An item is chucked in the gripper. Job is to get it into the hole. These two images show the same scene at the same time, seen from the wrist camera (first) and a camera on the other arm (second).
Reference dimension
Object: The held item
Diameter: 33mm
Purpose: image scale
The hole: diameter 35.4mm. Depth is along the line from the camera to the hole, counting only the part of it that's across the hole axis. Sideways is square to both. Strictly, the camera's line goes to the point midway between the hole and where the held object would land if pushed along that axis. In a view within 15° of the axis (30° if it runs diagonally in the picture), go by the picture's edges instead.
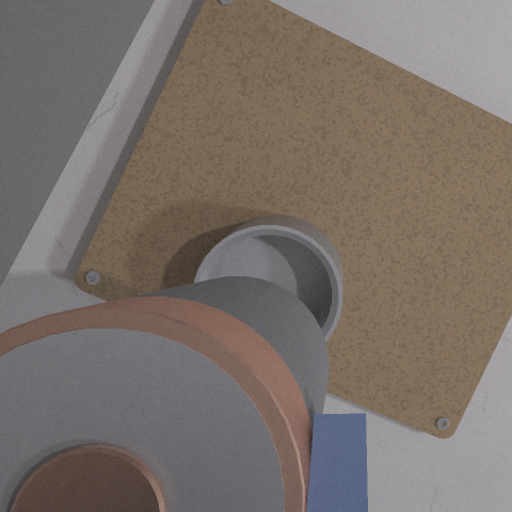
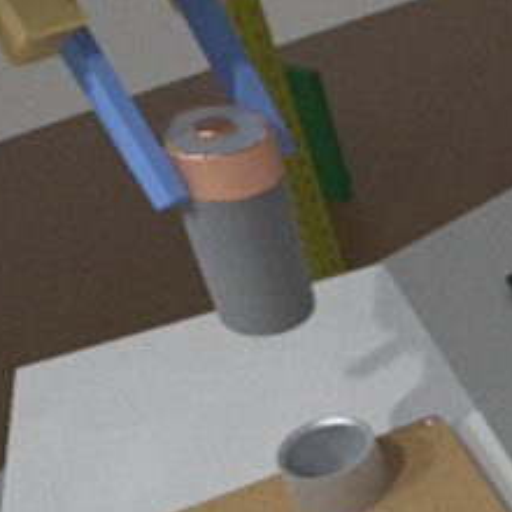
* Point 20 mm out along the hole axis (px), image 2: (309, 408)
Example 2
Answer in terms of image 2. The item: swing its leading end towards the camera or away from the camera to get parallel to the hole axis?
Towards
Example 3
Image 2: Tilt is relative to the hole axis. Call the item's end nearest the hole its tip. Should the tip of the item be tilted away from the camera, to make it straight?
No
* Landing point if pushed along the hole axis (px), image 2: (327, 452)
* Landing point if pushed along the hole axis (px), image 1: (276, 284)
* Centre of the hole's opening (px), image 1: (268, 297)
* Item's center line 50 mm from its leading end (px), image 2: (225, 167)
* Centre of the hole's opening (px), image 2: (325, 446)
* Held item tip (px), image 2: (267, 307)
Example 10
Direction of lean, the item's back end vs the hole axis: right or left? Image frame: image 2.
Right
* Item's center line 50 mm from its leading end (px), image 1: (139, 469)
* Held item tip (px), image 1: (234, 370)
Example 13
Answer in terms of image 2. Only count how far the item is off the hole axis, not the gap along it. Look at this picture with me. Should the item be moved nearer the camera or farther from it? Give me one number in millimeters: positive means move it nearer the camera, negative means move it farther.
-4.4 mm
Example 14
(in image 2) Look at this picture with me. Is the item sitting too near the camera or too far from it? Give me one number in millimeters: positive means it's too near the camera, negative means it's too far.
+4.4 mm
